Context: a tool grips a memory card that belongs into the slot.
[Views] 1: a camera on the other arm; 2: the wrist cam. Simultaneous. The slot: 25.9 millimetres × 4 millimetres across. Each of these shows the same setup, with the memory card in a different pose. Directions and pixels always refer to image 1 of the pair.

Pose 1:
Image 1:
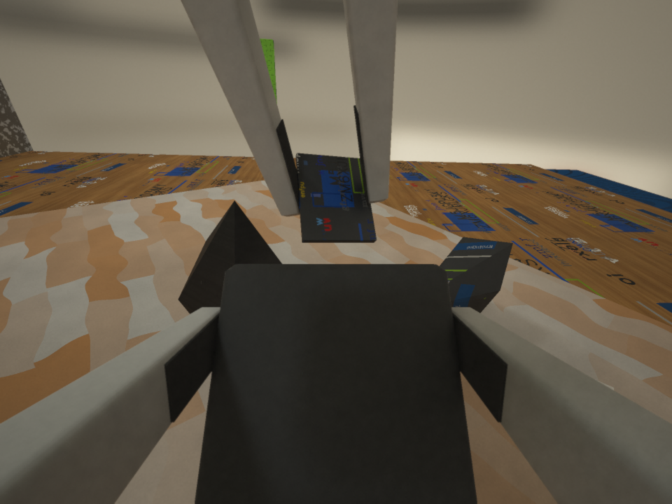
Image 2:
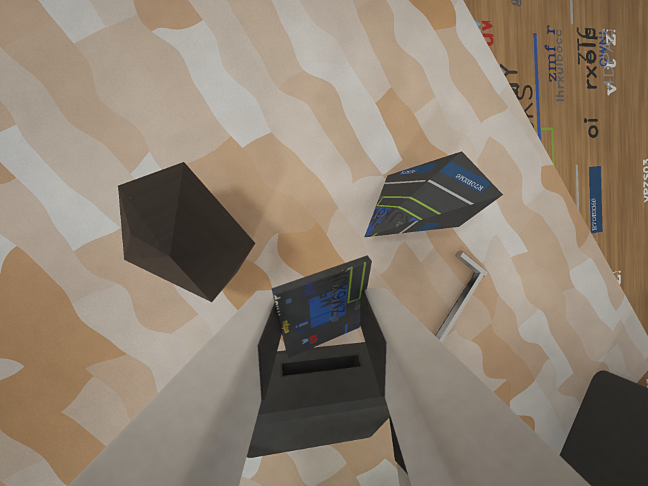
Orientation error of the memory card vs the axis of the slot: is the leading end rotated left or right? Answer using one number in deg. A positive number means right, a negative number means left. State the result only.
6

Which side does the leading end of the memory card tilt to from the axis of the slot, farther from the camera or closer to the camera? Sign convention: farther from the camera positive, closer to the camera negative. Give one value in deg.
0

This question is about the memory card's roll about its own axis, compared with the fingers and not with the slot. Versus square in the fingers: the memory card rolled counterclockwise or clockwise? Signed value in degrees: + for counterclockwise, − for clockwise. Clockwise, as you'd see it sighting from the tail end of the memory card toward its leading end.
23
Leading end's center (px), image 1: x=340, y=241
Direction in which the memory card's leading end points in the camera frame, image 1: [0.11, 0.94, -0.33]
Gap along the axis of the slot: 12 mm

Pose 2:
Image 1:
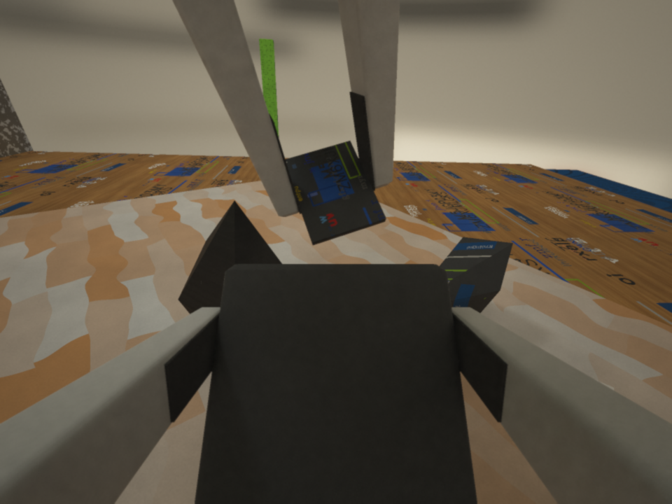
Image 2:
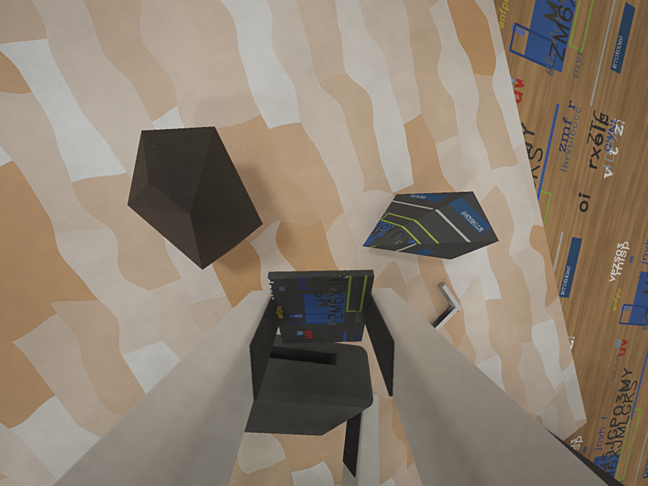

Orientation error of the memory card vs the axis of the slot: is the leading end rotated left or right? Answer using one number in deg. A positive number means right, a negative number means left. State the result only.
20

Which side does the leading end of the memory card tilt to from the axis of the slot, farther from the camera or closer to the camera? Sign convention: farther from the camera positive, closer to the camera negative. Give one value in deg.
0

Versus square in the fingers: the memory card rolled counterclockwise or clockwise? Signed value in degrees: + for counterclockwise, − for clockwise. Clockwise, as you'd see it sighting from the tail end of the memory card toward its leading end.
0
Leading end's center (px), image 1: x=349, y=232
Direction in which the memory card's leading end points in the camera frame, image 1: [0.33, 0.88, -0.33]
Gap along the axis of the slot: 14 mm

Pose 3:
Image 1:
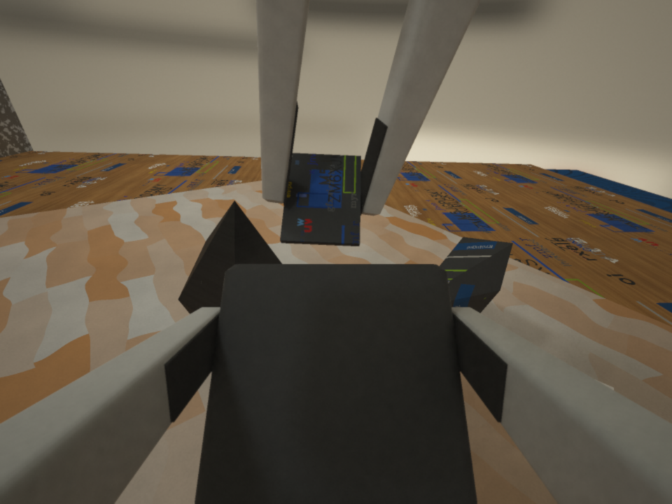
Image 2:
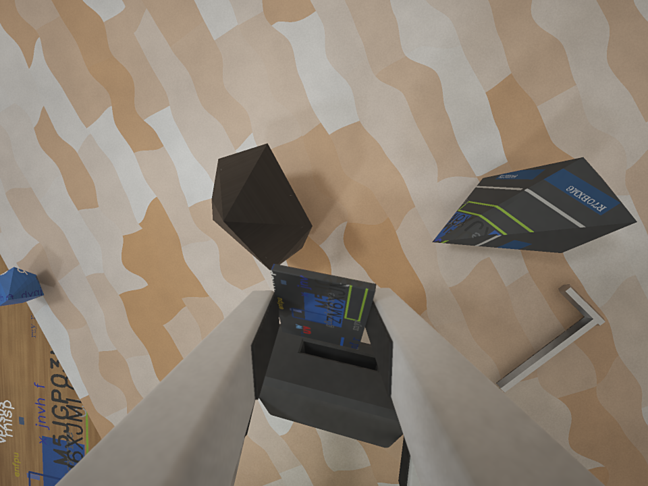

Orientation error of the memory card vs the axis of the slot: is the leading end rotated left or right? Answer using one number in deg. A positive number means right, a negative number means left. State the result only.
-2

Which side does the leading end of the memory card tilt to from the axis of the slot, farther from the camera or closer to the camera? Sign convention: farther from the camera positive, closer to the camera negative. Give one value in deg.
0

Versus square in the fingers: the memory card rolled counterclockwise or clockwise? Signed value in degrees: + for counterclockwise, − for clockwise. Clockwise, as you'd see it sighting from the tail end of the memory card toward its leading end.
-14
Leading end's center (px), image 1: x=320, y=243
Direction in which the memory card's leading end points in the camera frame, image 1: [-0.04, 0.94, -0.33]
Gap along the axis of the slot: 10 mm

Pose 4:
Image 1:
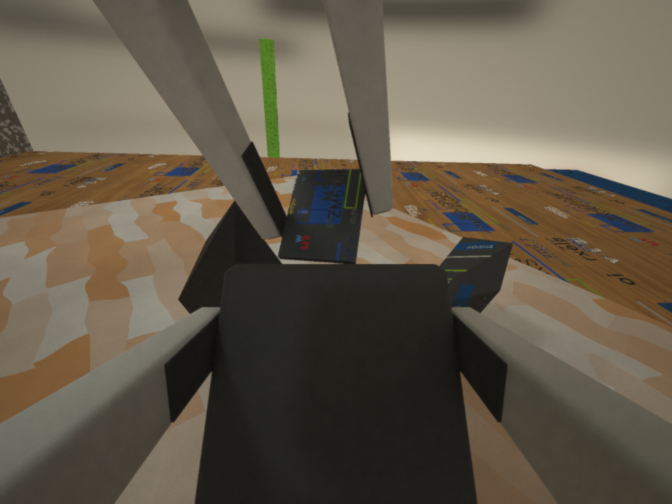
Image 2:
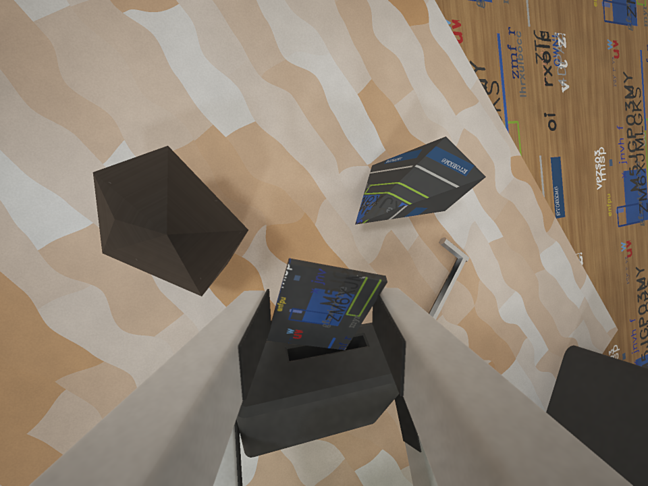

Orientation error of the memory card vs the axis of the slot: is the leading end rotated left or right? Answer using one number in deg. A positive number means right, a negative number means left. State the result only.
-9

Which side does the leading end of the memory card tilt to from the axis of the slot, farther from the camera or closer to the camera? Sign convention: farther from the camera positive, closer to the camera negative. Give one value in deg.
0

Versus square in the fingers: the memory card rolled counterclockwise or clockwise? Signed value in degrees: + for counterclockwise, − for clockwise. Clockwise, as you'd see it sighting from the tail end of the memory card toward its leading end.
1
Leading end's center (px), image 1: x=315, y=260
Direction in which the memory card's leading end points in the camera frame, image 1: [-0.15, 0.93, -0.34]
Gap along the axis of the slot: 5 mm
